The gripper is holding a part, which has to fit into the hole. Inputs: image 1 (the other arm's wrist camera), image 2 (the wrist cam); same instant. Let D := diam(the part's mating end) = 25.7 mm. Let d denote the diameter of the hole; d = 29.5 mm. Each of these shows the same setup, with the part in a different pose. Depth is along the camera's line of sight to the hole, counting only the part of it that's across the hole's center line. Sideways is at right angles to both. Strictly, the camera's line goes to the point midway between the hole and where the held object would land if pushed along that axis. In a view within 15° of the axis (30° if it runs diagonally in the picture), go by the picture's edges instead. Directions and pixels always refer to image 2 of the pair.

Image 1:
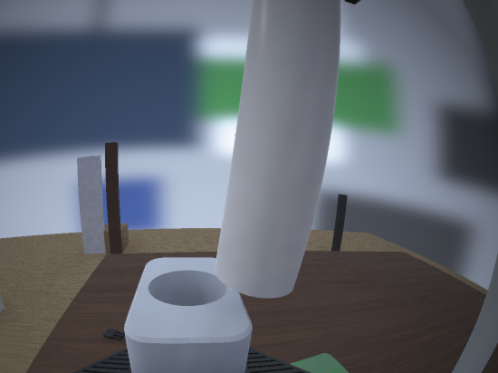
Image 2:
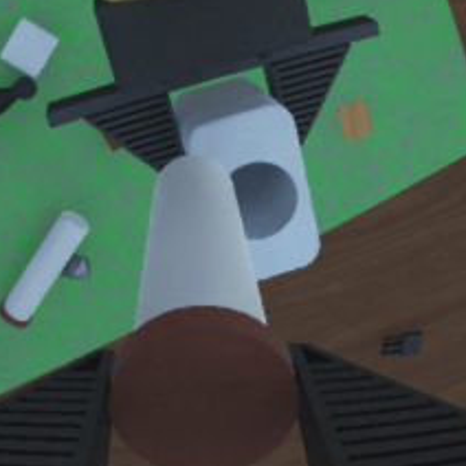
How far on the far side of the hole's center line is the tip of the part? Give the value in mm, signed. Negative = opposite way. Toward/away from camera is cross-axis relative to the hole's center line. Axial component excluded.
-18
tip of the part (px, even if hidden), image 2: [193, 192]
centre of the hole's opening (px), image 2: [257, 201]

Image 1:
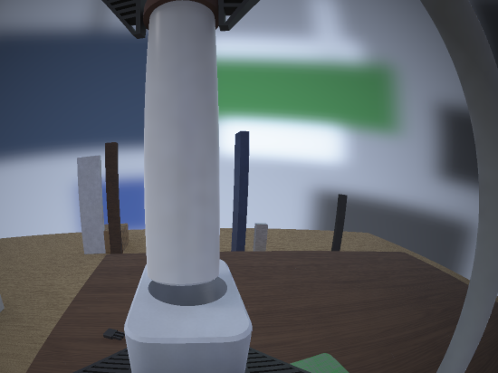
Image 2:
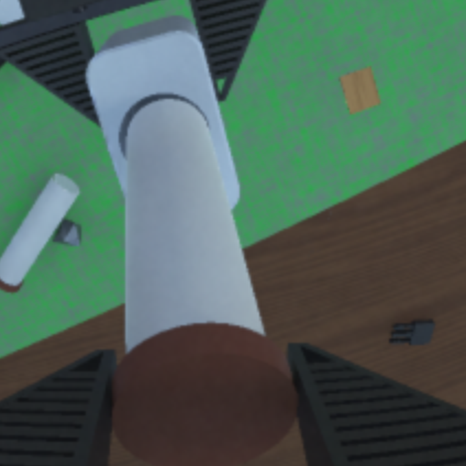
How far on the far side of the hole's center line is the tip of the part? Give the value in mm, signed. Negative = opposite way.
-2
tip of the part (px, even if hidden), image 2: [168, 136]
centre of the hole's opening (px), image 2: [164, 137]

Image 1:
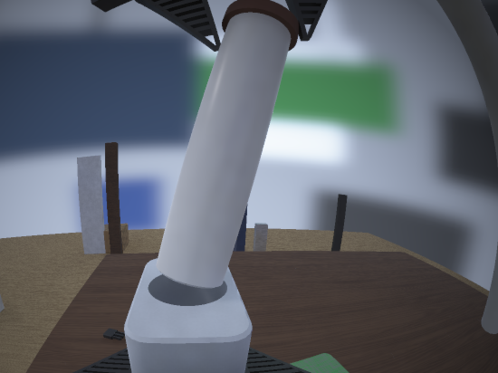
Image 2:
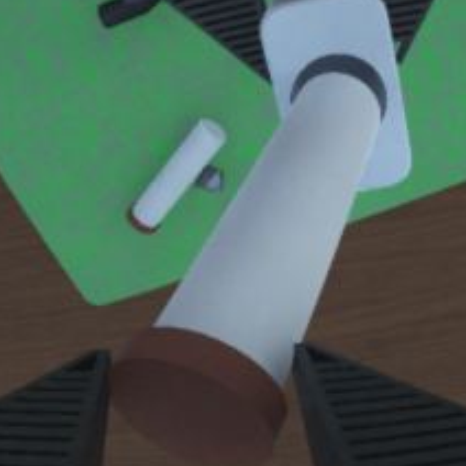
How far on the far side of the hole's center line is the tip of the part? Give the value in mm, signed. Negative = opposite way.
2
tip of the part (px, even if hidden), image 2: [338, 110]
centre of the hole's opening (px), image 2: [338, 100]

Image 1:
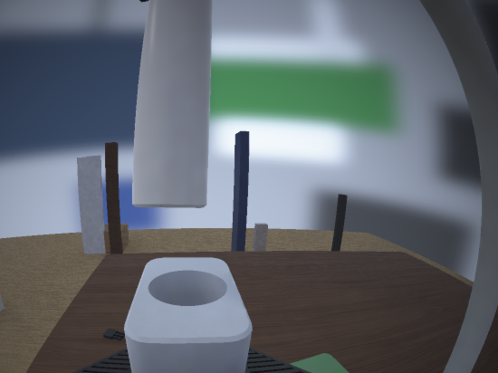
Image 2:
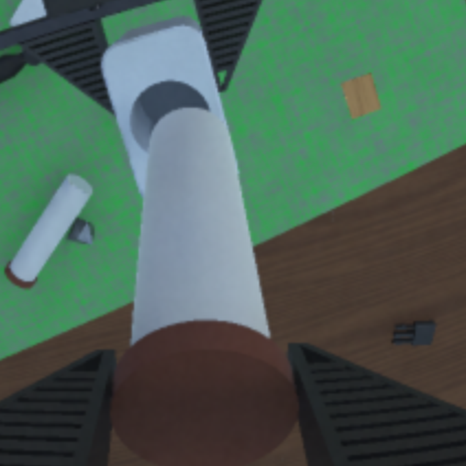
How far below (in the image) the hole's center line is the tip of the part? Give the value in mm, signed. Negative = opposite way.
1
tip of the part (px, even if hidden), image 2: [190, 144]
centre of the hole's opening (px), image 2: [170, 121]

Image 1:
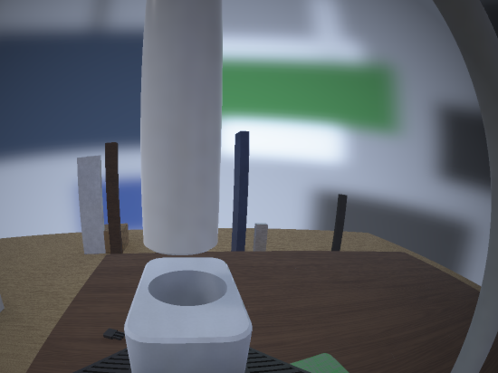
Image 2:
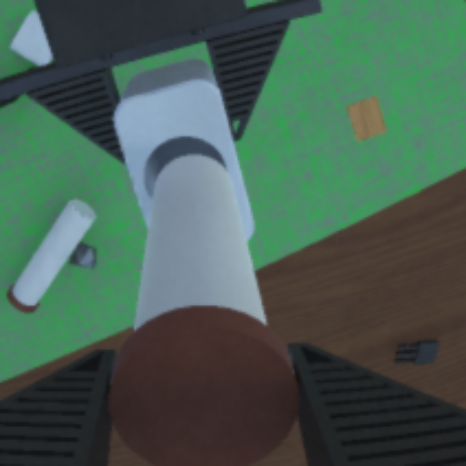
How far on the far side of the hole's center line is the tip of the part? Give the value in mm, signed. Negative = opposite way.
0
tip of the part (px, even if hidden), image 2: [193, 192]
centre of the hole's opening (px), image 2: [185, 177]
